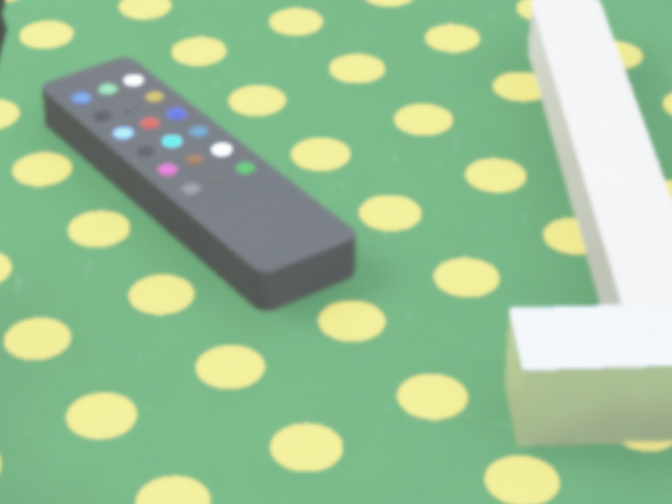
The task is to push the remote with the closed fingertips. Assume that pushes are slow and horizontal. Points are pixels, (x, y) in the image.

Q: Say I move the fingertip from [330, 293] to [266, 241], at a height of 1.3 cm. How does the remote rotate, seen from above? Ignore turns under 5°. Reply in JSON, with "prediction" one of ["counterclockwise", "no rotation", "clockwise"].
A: {"prediction": "no rotation"}
